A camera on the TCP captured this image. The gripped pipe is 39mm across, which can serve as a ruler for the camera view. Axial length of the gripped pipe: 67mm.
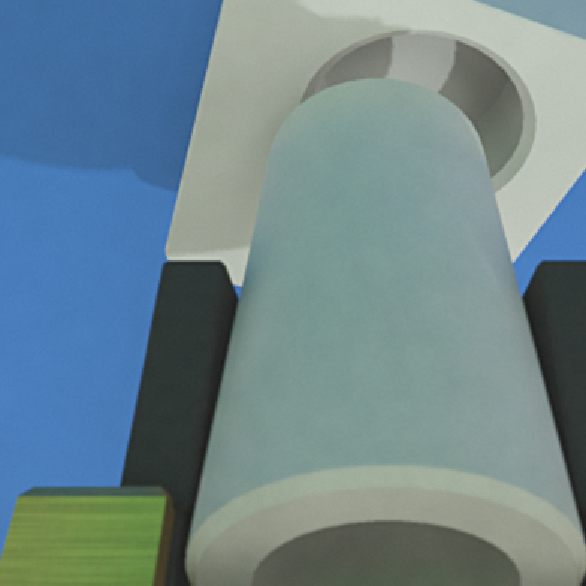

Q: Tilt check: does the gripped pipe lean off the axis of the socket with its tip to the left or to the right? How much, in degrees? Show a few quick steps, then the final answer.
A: Tip at (376, 173)
50 mm back along its center line: (382, 426)
If it were straight, that would be at (356, 447)
The difference has a component of 25.9 px to the right
At about 8.3 px/mm, that's 25.9 / 8.3 = 3.1 mm
Its back end leans asin(3.1 / 50) = 4° that way, so its tip points to the left
=> Left, 4°

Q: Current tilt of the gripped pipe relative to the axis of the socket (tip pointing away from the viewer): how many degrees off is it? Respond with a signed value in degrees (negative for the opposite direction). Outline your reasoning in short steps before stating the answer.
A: If it were straight, the gripped pipe would be seen about 42° from end-on
It's seen about 37° from end-on
Its back end leans 42 - 37 = 5° toward the viewer, so its tip points away from the viewer
=> 5

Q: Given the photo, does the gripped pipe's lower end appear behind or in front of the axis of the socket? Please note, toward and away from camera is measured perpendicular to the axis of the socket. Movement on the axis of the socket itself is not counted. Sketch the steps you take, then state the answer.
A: Tip at (376, 173), socket at (415, 133)
Gap along the axis ≈ 8.7 mm
Pushed straight in, it lands at (378, 142)
Its miss has a component of 11.0 px away from the viewer
Scale that way ≈ 4.1 px/mm
Offset = 11.0 / 4.1 = 2.7 mm
=> Behind
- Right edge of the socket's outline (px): (523, 137)
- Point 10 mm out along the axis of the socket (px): (414, 168)
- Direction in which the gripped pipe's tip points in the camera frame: [0.00, -0.56, 0.83]
